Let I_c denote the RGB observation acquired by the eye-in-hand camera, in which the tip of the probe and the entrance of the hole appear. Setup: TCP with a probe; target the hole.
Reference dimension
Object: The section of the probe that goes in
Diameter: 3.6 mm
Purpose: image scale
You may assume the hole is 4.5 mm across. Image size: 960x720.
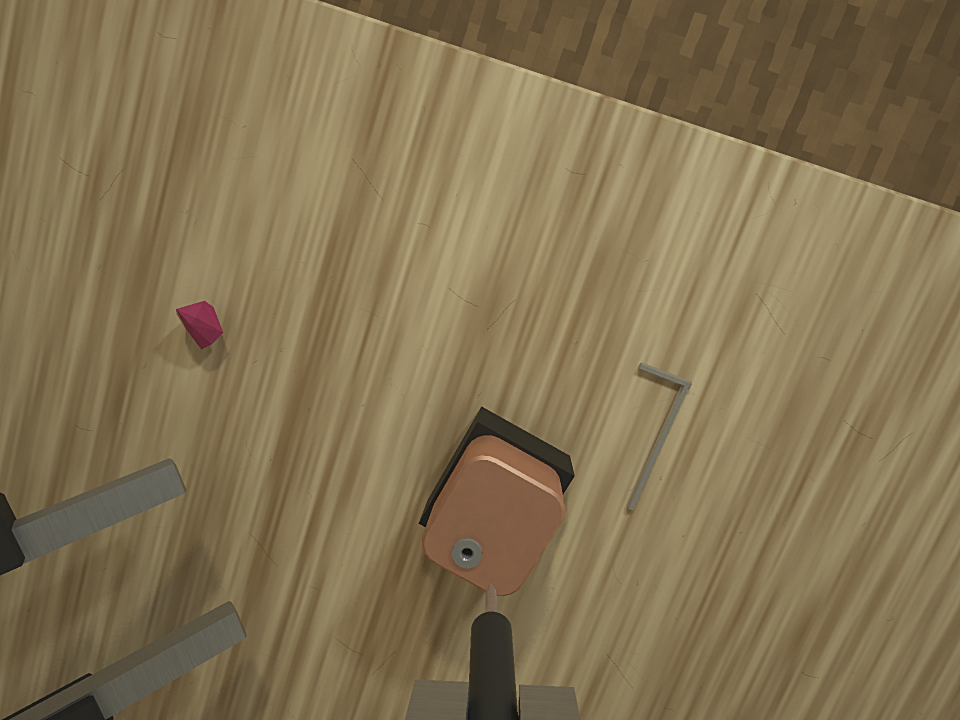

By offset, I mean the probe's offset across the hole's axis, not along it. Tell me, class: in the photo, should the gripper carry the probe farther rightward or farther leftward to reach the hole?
It should carry it farther leftward.
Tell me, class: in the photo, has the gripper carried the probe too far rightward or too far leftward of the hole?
It has carried it too far rightward.
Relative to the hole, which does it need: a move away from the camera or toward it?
away
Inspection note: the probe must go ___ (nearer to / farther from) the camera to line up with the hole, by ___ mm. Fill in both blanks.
Farther from, 5.0 mm
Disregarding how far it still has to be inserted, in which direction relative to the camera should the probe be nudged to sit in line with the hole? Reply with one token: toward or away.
away
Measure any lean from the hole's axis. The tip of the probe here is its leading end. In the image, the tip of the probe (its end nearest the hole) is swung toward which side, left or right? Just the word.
left
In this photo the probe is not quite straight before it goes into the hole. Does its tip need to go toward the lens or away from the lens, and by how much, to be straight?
Toward the lens, 2°
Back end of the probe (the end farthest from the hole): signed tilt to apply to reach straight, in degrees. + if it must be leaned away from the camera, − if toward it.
2°
